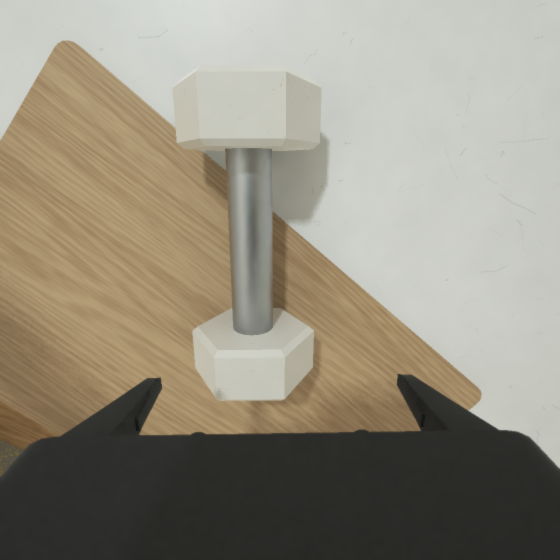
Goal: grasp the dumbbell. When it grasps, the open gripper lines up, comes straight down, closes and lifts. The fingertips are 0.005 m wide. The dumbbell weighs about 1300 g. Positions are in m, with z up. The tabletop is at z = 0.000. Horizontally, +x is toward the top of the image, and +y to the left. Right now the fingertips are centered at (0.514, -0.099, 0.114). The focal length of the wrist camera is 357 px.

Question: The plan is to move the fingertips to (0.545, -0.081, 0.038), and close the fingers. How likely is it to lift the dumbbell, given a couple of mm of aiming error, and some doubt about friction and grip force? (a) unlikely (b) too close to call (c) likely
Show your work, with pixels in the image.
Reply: Open fingertips: (166, 252) and (324, 250)
Their height above the table: 0.038 m
Way in: clear.
The fingers overlap it by 0.006 m from their tips.
They meet a corner or a slope.
That's too steep for friction to hold.
Answer: a

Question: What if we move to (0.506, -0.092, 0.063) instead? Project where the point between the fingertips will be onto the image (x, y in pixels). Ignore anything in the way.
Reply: (264, 336)

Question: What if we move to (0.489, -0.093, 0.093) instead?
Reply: (264, 401)
